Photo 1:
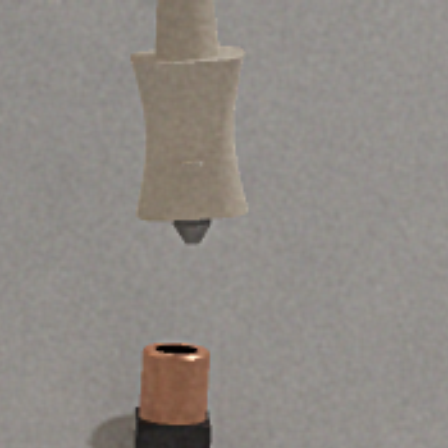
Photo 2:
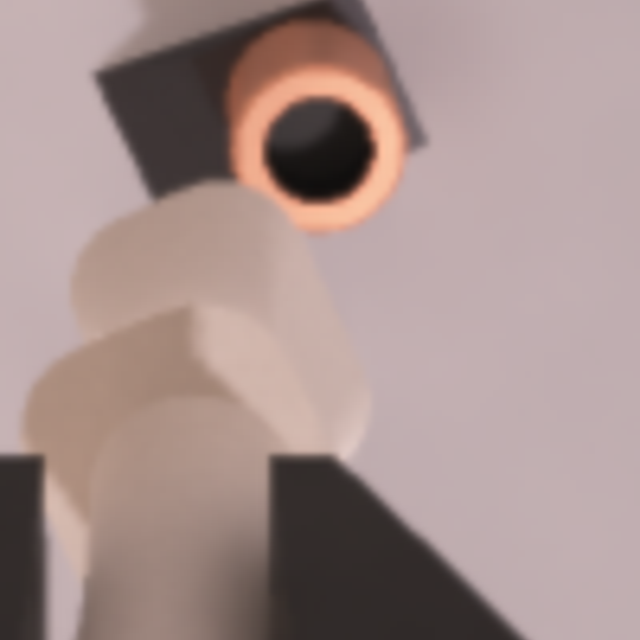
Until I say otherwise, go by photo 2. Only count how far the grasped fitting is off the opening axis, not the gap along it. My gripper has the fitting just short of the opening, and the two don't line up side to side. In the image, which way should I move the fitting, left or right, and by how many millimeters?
Right, 7 mm

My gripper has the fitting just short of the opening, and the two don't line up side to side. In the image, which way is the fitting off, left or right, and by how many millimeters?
Left, 7 mm

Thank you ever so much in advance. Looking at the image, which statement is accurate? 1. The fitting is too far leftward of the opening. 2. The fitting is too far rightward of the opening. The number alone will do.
1

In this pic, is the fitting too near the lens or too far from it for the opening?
Too far

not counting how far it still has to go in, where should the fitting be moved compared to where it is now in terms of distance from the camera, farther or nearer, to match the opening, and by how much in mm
nearer, 3 mm

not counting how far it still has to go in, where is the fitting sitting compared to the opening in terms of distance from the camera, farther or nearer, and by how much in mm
farther, 3 mm

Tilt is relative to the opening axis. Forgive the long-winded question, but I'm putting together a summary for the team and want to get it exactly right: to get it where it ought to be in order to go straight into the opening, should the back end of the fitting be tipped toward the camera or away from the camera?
Away

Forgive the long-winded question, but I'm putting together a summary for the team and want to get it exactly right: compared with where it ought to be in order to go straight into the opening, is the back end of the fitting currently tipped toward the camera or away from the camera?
Toward

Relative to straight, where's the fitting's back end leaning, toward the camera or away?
It's leaning toward the camera.

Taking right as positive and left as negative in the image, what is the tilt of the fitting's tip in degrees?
3°

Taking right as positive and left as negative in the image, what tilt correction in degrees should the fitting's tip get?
-3°

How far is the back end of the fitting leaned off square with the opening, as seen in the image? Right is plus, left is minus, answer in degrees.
-3°
